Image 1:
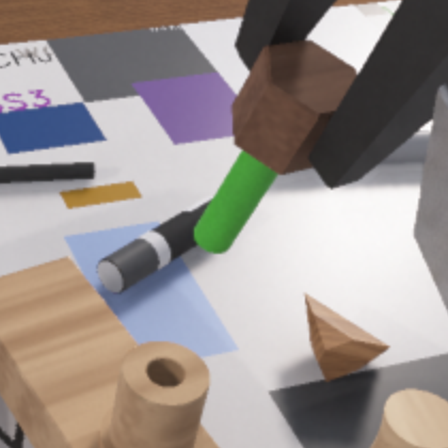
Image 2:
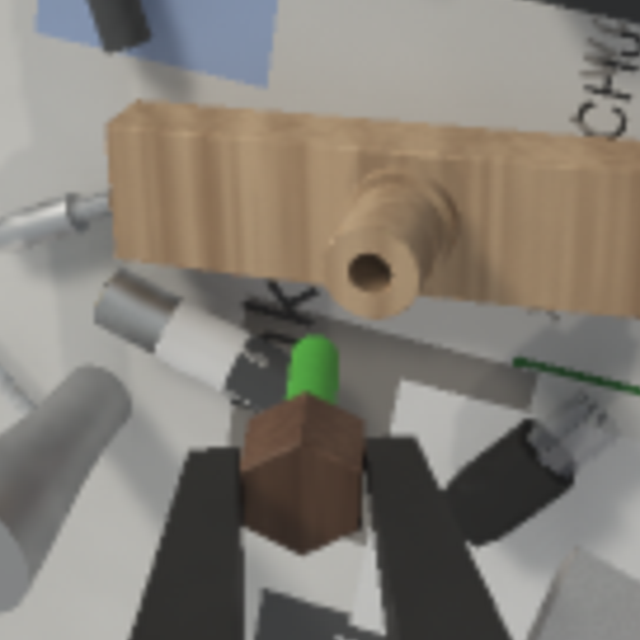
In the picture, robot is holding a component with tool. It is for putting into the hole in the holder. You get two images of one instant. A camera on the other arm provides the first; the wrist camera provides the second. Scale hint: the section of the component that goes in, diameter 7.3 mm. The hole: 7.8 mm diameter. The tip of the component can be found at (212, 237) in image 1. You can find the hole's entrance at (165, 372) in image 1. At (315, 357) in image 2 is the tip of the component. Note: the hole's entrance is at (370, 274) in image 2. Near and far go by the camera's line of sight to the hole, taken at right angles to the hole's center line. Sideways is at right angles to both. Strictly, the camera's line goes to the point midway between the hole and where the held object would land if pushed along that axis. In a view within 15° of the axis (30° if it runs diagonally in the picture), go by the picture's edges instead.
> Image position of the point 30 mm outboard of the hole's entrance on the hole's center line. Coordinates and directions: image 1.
(189, 261)

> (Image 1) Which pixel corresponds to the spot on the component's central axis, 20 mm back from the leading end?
(257, 166)

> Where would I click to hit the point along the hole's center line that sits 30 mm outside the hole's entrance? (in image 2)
(319, 356)

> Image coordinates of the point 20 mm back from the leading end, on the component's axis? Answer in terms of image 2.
(309, 420)

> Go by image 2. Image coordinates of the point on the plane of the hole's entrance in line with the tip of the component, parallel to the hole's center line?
(376, 259)

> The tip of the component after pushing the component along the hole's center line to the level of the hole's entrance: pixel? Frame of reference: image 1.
(181, 371)

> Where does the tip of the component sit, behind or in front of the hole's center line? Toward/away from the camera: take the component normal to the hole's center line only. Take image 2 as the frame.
In front

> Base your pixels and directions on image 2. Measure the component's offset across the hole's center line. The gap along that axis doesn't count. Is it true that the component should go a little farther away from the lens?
Yes

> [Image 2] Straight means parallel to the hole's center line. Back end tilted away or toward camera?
toward

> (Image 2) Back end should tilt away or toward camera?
away
